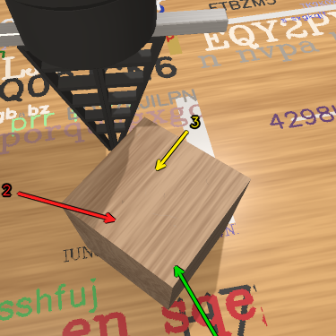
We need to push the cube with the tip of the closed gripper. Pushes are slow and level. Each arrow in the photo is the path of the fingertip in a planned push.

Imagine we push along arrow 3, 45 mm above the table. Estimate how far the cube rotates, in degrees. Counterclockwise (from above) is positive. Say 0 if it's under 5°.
16

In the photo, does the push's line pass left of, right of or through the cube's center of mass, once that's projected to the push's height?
Left of it

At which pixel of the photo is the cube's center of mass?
(157, 218)

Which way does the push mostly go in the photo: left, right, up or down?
down

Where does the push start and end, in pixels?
From (186, 131) to (157, 168)
